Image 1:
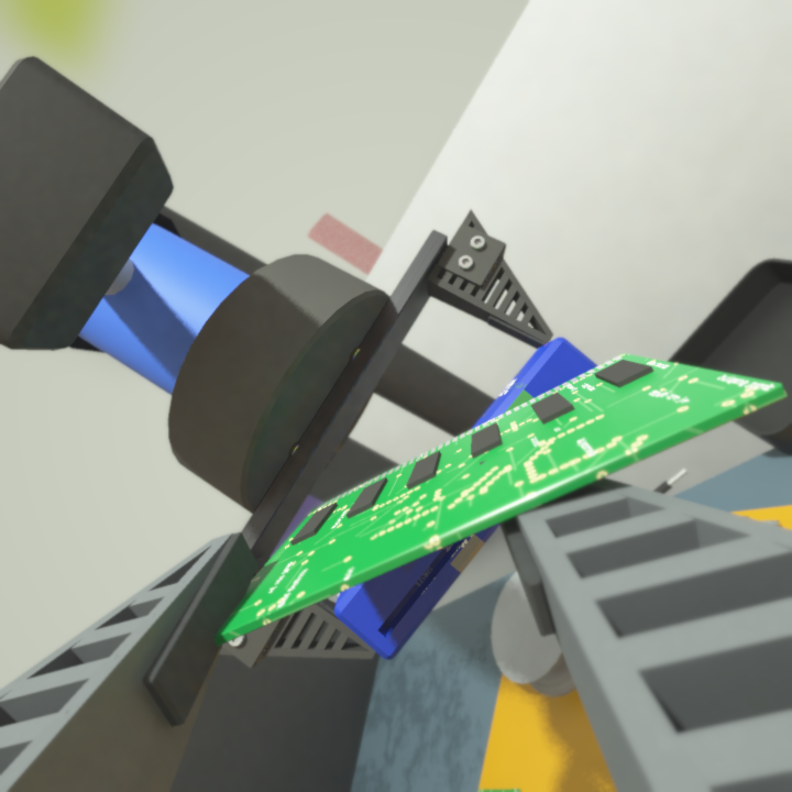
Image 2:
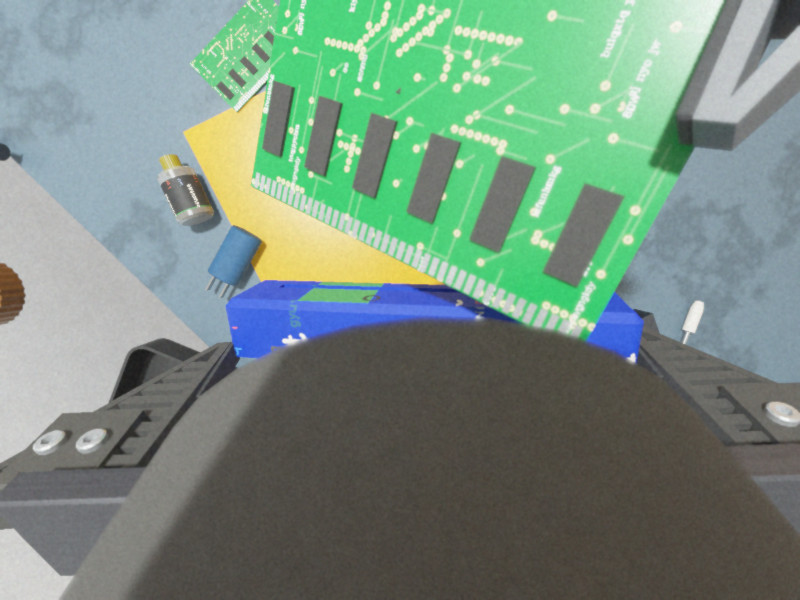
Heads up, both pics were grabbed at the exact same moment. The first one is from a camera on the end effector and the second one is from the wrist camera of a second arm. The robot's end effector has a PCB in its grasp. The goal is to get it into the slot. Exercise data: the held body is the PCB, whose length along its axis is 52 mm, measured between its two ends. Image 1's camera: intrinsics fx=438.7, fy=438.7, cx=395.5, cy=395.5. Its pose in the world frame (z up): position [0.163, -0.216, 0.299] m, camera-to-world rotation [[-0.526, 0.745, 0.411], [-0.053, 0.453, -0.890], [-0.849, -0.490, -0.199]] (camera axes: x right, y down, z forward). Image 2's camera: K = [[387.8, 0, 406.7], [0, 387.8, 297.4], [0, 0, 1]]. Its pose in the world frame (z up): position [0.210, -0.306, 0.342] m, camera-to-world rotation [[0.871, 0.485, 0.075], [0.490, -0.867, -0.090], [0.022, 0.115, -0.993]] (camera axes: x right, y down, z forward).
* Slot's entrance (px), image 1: x=483, y=507
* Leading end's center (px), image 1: x=457, y=440
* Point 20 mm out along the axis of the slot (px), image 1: x=505, y=520
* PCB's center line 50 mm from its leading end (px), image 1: x=441, y=535
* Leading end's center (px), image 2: x=384, y=252
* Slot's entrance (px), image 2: x=431, y=290
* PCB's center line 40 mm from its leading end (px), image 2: x=449, y=39
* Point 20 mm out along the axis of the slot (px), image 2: x=430, y=213
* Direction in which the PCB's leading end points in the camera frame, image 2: [-0.30, 0.88, 0.36]
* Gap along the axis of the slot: 14.2 mm
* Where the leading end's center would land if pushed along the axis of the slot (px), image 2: x=387, y=315
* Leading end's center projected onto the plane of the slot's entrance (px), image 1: x=447, y=440
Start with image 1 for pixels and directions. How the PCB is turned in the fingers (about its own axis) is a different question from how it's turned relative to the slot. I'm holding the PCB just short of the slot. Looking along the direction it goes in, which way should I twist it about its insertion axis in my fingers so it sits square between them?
Clockwise
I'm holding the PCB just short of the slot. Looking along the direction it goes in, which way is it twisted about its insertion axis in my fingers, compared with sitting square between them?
Counterclockwise
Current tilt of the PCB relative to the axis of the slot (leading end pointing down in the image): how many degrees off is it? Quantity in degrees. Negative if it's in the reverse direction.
-14.9
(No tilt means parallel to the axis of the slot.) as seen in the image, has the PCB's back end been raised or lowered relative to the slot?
it's been lowered.
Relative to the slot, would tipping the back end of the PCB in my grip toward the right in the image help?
Yes
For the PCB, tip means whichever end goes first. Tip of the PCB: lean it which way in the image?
Left
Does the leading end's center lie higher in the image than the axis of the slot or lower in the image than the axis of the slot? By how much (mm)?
Higher, 18.1 mm
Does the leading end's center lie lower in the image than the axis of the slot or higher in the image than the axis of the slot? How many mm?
Higher, 18.1 mm
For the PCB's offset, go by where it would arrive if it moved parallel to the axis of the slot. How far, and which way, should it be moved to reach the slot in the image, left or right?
9.7 mm right
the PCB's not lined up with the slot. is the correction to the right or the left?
to the right
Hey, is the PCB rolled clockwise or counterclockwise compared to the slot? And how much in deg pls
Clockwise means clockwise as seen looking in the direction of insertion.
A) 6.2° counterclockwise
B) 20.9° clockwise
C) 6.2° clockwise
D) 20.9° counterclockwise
B
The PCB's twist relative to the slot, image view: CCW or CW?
CW
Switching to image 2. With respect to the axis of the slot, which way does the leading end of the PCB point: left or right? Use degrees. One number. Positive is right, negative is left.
-19.3
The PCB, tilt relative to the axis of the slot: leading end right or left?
Left
